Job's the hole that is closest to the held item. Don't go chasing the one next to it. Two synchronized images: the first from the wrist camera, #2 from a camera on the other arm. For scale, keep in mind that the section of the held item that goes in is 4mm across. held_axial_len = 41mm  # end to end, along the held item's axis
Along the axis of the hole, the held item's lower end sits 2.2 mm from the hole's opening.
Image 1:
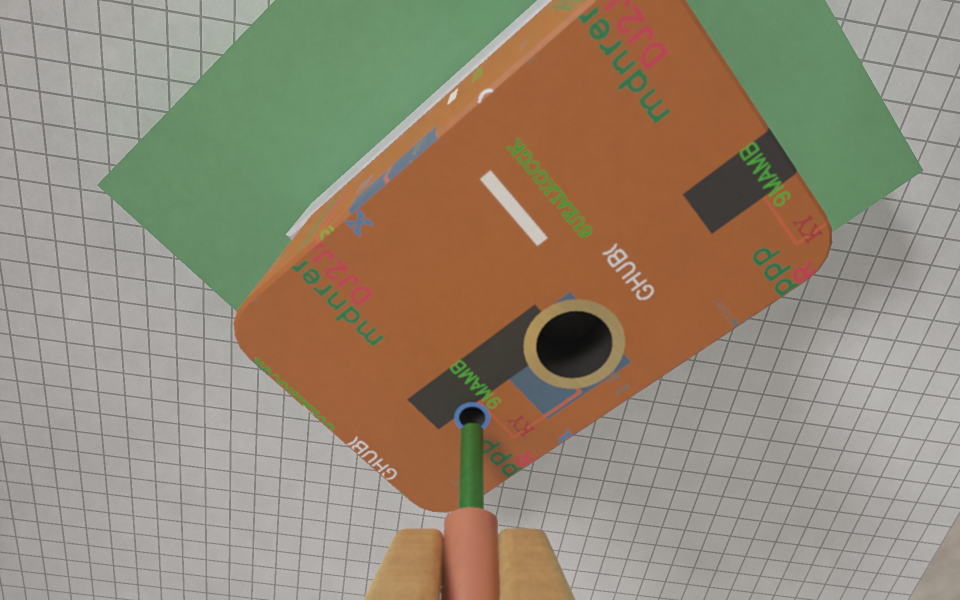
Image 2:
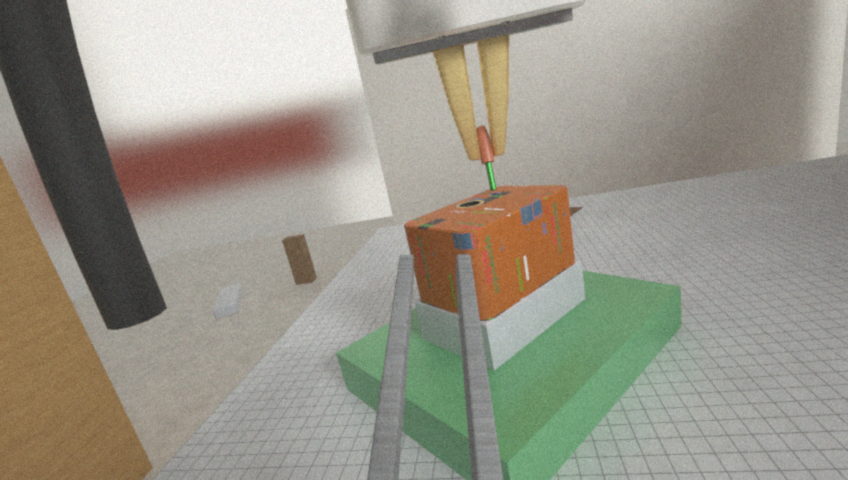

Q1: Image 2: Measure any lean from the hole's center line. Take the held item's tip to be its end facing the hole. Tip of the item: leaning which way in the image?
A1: Right

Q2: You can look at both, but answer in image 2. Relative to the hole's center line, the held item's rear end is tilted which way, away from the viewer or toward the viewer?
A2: Away

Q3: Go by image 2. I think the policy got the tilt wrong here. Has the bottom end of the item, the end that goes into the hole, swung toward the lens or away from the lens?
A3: toward

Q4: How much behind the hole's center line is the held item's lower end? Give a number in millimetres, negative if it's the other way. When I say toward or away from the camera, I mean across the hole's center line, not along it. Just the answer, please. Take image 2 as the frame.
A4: 1

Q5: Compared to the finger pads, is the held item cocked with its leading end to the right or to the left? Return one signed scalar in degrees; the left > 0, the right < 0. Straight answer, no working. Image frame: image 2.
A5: 0

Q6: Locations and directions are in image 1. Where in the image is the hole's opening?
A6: (472, 417)

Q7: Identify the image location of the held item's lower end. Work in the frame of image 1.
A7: (472, 427)

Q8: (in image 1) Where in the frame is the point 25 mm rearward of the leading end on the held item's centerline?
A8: (470, 565)

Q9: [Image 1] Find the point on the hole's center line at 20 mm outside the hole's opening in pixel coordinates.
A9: (470, 494)

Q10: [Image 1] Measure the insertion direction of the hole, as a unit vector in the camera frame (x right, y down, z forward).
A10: [0.00, -0.41, 0.91]

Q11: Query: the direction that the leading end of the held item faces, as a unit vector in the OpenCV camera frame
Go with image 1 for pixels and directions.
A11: [0.00, -0.67, 0.74]

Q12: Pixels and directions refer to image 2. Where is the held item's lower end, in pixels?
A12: (493, 190)

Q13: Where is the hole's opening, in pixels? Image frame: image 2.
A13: (494, 194)

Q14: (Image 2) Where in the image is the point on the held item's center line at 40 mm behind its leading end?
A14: (481, 128)

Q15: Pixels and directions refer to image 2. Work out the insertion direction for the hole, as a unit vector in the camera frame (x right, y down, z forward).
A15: [0.20, 0.94, 0.28]

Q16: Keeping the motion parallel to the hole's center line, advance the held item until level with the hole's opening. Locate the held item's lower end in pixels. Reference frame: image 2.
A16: (494, 193)

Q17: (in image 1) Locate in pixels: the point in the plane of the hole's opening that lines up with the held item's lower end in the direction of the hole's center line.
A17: (472, 420)

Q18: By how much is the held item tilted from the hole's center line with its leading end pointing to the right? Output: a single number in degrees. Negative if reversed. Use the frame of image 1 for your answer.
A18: -1

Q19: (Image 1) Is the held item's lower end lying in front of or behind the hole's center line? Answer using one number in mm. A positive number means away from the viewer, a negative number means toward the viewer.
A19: 1
